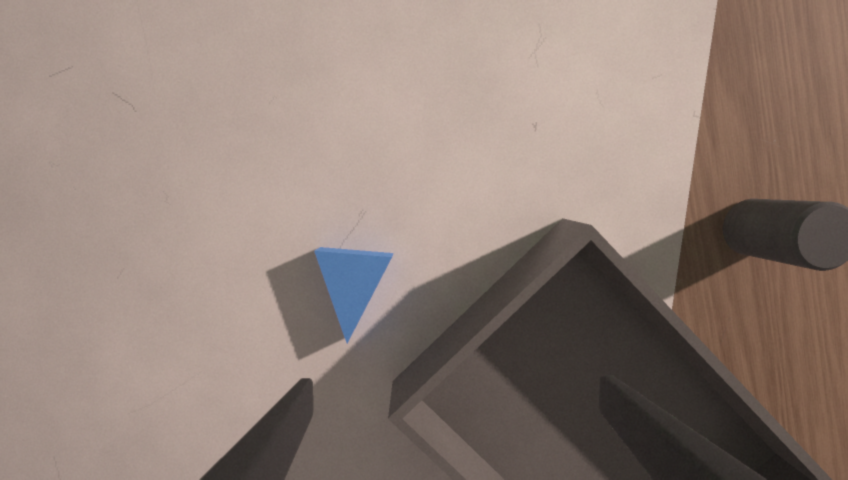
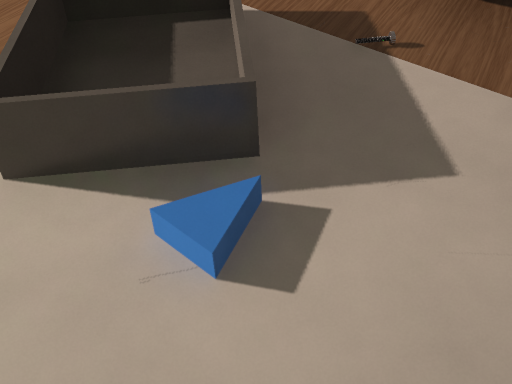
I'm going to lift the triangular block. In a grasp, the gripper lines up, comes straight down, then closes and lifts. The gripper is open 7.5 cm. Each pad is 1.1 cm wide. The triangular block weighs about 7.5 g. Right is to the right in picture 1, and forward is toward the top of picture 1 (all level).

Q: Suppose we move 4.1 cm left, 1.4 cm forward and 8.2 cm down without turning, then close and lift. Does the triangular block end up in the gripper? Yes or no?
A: No

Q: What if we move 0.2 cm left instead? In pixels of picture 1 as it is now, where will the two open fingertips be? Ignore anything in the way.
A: (306, 395) and (593, 392)

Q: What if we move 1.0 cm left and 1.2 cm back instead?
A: (274, 438) and (558, 435)

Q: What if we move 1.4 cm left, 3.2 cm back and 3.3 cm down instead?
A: (296, 442) and (518, 439)

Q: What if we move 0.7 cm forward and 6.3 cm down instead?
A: (347, 307) and (539, 305)

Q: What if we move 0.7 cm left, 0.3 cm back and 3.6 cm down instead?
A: (314, 357) and (536, 355)

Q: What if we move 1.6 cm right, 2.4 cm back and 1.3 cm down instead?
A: (379, 454) and (632, 451)

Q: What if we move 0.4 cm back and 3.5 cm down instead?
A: (336, 361) and (559, 359)
